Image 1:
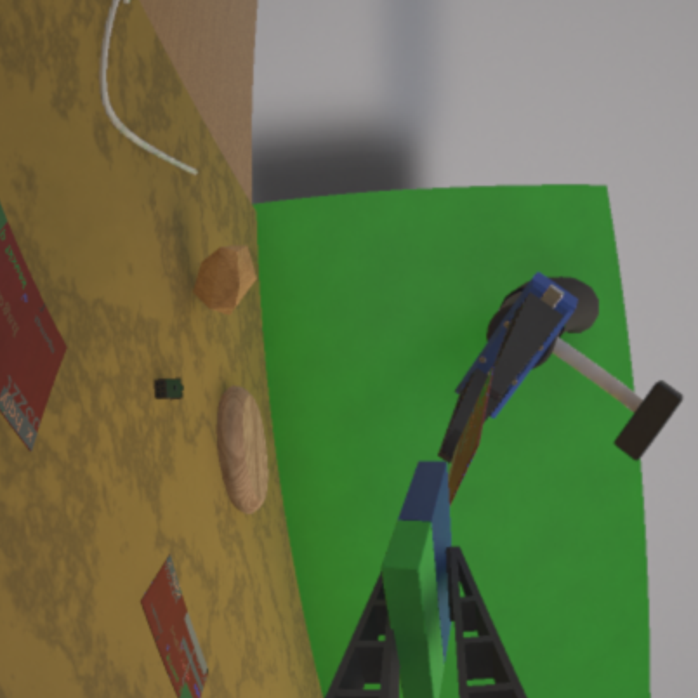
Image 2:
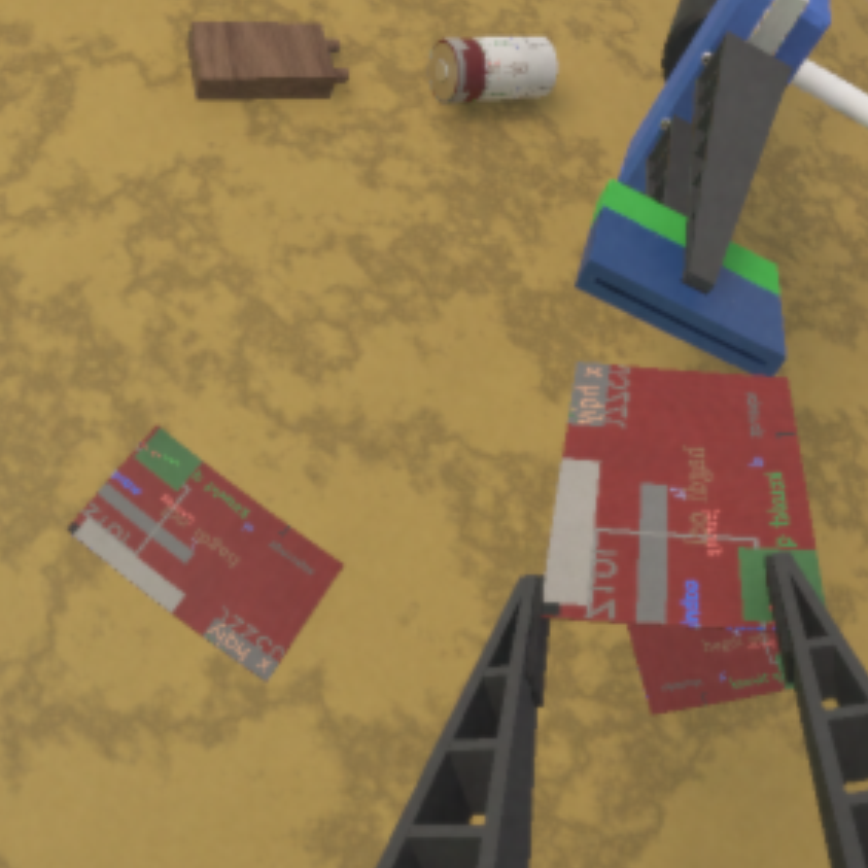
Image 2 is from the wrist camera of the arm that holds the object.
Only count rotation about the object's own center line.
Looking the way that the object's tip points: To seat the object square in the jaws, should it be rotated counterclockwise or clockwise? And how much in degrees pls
9.8 degrees counterclockwise
